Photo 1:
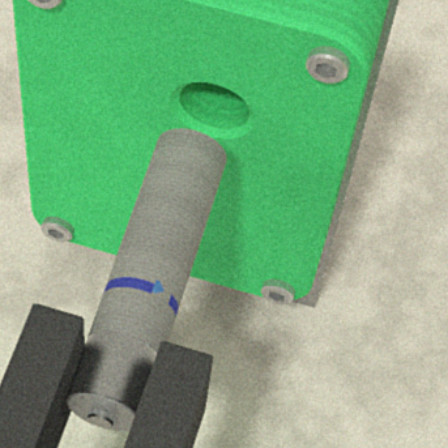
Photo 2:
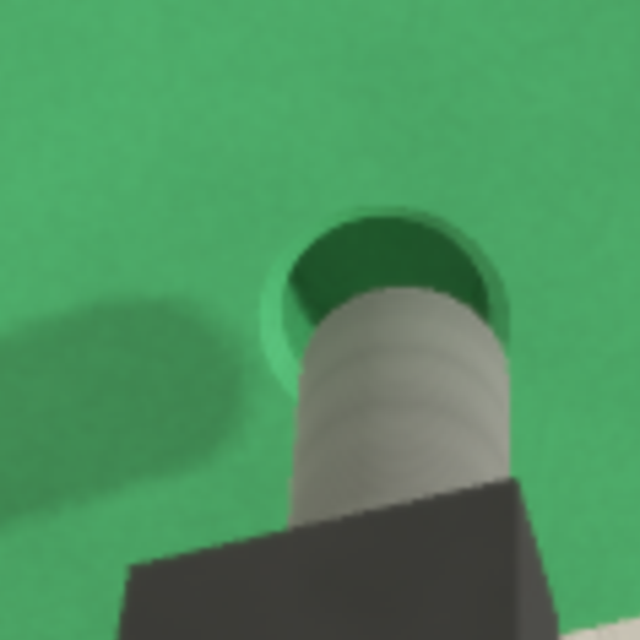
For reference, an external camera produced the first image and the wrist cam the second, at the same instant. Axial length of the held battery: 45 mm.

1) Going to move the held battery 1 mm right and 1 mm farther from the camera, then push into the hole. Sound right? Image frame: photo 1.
Yes. It's already straight, so go ahead.
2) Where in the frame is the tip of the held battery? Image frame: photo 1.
(192, 149)
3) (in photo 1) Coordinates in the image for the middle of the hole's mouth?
(212, 111)
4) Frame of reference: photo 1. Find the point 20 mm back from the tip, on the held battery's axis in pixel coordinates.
(154, 262)
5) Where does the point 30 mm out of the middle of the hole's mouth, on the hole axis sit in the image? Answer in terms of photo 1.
(152, 277)
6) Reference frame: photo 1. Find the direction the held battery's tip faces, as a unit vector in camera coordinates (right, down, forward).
[0.28, -0.84, 0.47]
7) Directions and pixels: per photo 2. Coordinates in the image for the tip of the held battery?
(404, 379)
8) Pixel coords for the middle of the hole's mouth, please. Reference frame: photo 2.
(385, 323)
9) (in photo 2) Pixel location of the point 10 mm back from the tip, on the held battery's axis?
(401, 476)
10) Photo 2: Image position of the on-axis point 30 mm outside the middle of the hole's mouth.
(367, 610)
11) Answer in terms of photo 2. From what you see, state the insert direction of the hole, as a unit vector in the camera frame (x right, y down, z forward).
[-0.01, -0.59, 0.81]
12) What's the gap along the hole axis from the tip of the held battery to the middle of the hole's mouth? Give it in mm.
8 mm
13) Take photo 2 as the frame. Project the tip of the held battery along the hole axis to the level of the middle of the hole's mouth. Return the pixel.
(408, 306)
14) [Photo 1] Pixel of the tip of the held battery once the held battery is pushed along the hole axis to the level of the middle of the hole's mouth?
(208, 104)
